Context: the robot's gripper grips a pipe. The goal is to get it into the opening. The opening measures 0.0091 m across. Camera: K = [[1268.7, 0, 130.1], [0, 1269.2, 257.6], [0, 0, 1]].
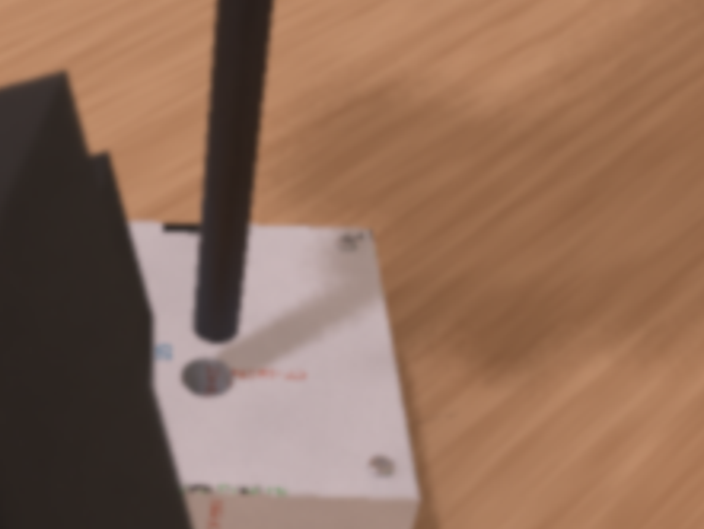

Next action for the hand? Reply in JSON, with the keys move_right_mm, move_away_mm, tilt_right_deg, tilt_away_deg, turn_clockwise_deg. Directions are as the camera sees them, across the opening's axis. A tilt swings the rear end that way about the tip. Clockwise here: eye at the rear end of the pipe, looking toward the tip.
{"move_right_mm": -0.7, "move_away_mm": -0.1, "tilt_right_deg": 0, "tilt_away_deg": 0, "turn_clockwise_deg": 0}
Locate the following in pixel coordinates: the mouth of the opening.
[207, 377]
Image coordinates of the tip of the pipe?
[215, 327]
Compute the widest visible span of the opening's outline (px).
54
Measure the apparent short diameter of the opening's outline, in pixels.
39
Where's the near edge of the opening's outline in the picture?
[205, 397]
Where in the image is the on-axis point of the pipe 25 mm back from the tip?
[226, 208]
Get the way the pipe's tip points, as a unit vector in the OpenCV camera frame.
[-0.02, 0.75, 0.66]
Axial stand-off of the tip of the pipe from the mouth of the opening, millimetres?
11.8 mm
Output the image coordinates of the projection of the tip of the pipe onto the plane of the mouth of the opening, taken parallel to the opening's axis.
[211, 377]
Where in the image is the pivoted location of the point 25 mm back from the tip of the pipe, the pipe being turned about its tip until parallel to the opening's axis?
[226, 208]
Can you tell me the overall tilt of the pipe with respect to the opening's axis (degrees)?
0
